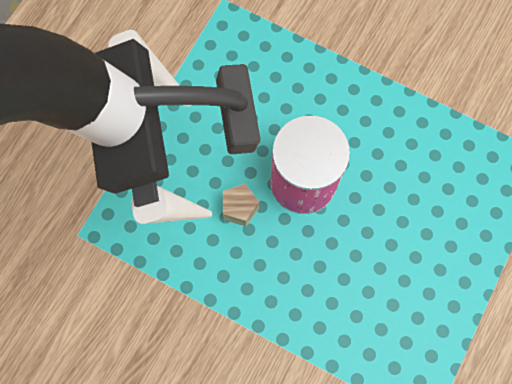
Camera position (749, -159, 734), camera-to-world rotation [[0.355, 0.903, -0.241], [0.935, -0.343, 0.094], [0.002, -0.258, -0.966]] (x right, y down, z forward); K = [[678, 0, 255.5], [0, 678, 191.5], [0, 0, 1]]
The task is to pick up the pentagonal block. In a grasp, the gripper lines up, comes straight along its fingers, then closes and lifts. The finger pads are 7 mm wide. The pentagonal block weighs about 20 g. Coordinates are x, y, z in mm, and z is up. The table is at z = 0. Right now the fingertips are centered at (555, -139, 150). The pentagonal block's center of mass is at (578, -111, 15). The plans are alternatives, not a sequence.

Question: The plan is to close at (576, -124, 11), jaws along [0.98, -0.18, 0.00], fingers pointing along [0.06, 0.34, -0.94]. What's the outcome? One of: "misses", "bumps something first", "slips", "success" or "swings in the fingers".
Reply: success

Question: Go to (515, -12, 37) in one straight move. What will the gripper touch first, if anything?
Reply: The can

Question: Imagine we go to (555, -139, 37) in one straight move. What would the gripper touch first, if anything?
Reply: Nothing

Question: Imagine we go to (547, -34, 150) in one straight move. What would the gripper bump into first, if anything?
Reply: Nothing
